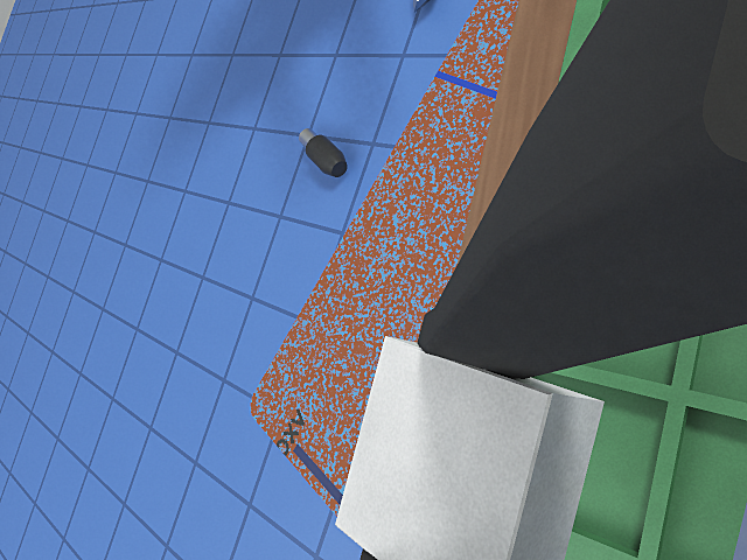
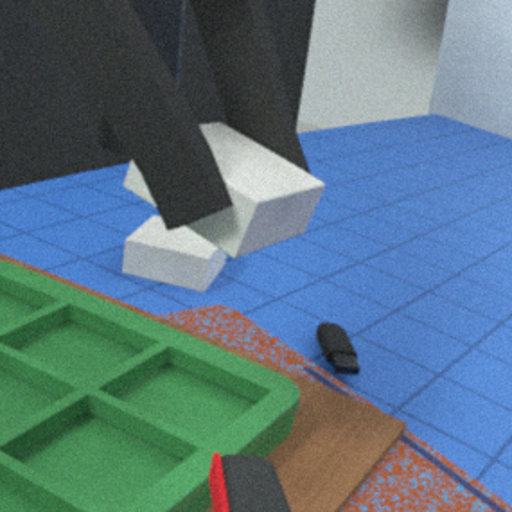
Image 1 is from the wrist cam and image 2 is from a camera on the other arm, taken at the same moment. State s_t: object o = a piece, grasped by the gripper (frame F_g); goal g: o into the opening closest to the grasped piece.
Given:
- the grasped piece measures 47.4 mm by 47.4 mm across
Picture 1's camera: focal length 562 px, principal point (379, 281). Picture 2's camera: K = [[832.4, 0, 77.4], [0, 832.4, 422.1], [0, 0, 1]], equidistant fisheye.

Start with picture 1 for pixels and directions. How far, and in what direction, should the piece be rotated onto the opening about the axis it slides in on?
3 degrees counterclockwise

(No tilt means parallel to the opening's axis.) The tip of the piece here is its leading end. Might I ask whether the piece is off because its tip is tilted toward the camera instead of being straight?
Yes

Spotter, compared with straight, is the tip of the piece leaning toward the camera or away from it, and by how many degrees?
Toward the camera, 12°

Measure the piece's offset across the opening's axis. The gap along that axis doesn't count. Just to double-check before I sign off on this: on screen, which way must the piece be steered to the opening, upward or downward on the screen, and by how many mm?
Upward, 1.1 mm

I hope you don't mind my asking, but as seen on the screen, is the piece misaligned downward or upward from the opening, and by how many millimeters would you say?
Downward, 1.1 mm

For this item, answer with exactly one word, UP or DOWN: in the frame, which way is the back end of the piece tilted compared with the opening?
UP
